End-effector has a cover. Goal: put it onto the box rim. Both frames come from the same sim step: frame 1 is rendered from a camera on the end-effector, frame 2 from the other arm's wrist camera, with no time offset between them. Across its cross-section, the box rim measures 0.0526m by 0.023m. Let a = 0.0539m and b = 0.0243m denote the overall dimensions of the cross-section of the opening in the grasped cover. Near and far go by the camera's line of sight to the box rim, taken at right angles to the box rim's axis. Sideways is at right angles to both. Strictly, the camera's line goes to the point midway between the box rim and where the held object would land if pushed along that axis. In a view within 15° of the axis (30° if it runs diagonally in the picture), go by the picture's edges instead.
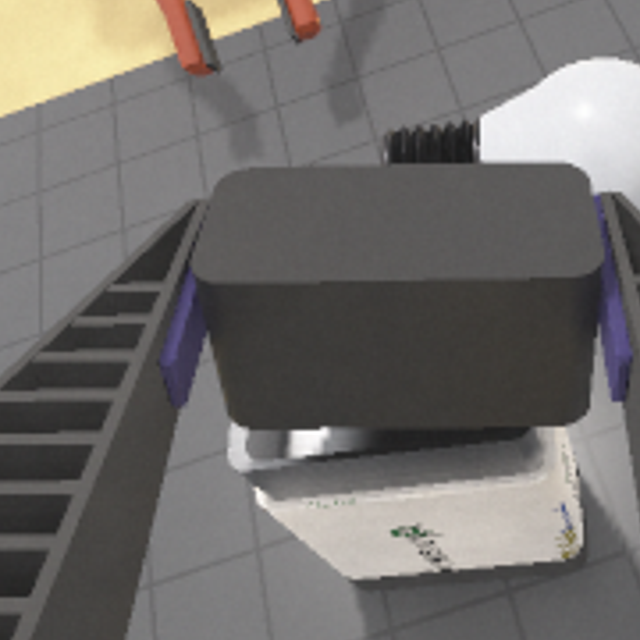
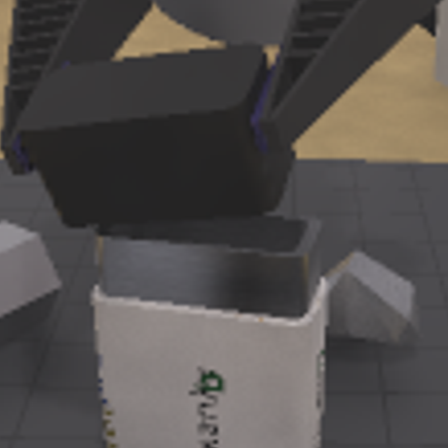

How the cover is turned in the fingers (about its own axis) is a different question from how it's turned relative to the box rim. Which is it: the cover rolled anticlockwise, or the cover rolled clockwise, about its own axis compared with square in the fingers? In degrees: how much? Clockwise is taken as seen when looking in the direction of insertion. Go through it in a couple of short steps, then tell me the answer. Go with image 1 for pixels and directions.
Across its leading end, its midline runs from (236, 366) to (584, 362)
Square in the fingers, that would run from (236, 366) to (584, 362)
So it's rolled about 0°
So: 0°

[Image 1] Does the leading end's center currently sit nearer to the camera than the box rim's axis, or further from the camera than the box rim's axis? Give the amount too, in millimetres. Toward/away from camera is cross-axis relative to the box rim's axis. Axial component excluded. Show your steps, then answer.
Image 1: leading end at (409, 364), box rim at (376, 390)
Image 2: leading end at (177, 186), box rim at (209, 226)
Let g be the gap along the axis, d the offset away from image 1's camera, and s the offset to the right in image 1
s ≈ 6.9 mm
In image 1 it looks 0.5 mm out along the axis: 0.48 g + 0.88 d - 0.04 s = 0.5
In image 2 it looks 9.9 mm out along the axis: 0.91 g - 0.41 d - 0.08 s = 9.9
Solving: g = 9.5 mm, d = -4.3 mm
So: 4.3 mm nearer

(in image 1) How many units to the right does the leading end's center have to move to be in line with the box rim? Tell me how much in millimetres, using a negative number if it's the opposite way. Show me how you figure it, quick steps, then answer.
Leading end at (409, 364), box rim at (376, 390)
Gap along the axis ≈ 9.5 mm
Pushed straight on, it lands at (422, 388)
Its miss has a component of 40.8 px to the right
Scale that way ≈ 5.92 px/mm
Offset = 40.8 / 5.92 = 6.9 mm
So: -6.9

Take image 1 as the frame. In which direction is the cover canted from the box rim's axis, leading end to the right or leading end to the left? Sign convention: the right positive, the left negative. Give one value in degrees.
-18

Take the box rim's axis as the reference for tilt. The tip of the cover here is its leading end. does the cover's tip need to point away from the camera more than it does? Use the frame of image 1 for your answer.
yes

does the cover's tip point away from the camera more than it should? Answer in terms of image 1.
no

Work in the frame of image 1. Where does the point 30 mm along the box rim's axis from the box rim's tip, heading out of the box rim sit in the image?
(321, 308)

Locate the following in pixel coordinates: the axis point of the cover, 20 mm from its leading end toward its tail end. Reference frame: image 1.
(402, 271)

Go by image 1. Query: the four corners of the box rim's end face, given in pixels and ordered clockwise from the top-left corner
(237, 350), (522, 310), (535, 437), (226, 472)

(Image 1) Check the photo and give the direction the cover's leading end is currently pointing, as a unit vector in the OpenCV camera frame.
[0.04, 0.79, 0.61]

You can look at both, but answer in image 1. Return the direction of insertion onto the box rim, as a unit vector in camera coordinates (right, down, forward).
[0.23, 0.55, 0.80]

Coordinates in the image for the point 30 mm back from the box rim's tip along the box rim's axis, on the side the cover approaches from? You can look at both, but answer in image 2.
(207, 109)

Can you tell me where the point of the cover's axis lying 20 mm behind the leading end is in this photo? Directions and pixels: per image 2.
(151, 120)

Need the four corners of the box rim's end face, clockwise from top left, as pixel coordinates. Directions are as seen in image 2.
(124, 198), (325, 219), (305, 258), (90, 235)

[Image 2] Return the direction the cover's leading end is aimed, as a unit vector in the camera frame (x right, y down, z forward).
[0.23, 0.62, 0.75]

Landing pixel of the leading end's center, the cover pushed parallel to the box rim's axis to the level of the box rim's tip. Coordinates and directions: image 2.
(178, 222)

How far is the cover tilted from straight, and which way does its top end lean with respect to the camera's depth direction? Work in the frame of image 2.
14 degrees, top end toward the camera
